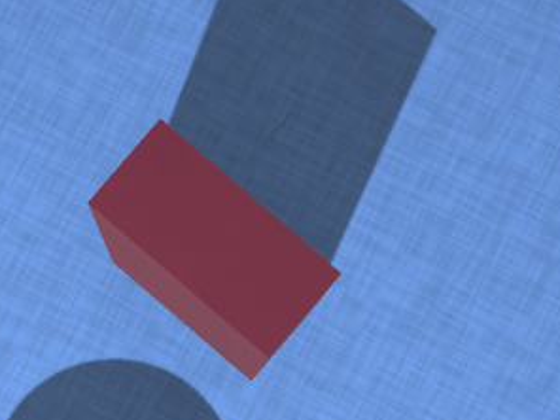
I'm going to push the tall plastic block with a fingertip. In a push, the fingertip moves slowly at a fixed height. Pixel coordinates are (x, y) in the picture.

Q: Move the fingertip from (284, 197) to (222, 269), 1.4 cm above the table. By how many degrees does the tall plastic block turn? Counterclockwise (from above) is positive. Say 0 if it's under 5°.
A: 0
